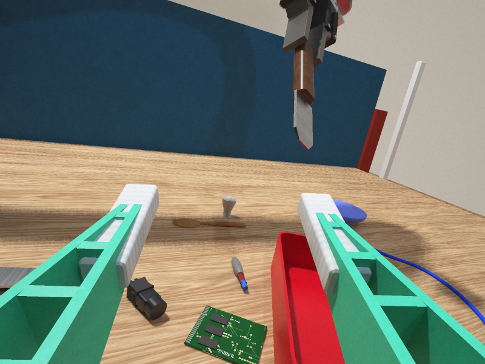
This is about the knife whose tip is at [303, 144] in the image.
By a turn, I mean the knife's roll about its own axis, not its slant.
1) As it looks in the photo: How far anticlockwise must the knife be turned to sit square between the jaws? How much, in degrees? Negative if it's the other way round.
2
